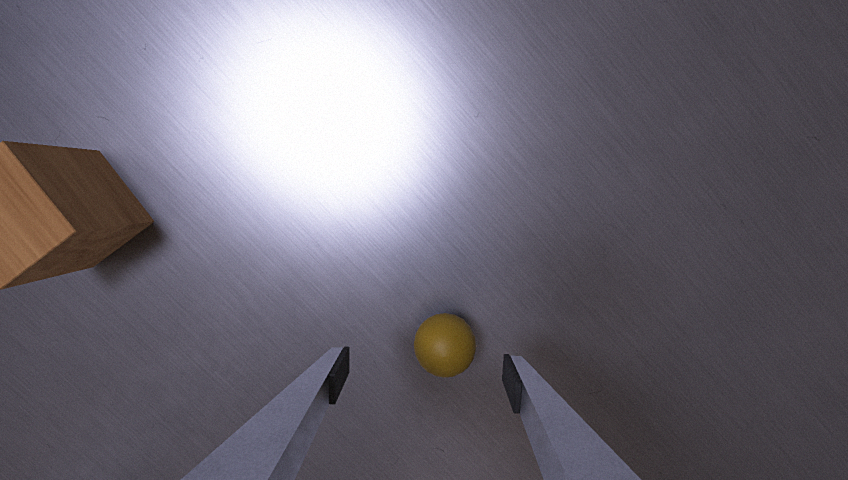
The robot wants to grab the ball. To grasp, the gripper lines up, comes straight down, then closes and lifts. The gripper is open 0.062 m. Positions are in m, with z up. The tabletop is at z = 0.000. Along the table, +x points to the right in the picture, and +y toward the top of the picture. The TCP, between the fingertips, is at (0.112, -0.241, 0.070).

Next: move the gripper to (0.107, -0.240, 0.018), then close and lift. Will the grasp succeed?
No

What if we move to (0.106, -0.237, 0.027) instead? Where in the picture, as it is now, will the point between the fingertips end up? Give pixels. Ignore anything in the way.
(416, 316)

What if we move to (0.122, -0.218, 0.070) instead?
(452, 309)

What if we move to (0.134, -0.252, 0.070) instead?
(480, 389)
